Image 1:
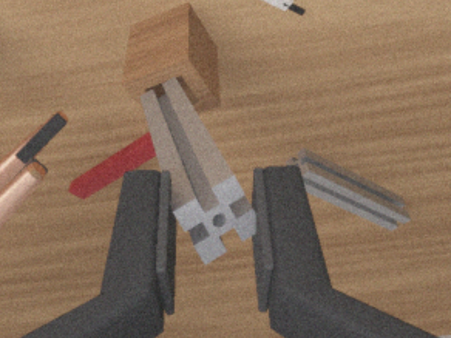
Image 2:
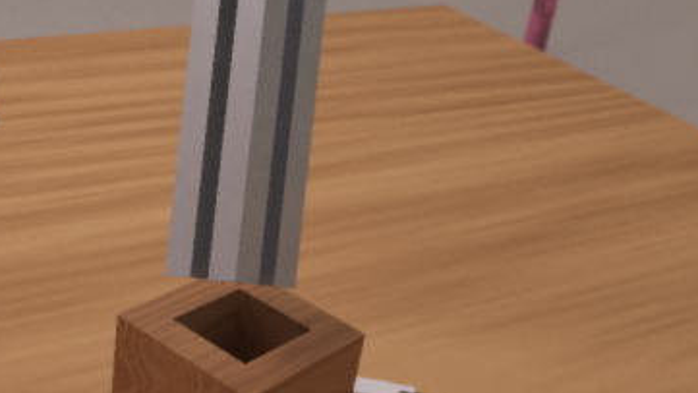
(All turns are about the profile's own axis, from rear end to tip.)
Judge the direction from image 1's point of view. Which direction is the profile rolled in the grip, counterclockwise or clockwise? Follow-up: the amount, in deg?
counterclockwise, 25.8 degrees
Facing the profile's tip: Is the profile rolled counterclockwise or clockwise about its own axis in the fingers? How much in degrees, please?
clockwise, 25.8 degrees
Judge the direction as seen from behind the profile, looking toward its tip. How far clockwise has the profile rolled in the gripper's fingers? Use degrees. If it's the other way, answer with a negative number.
-25.8
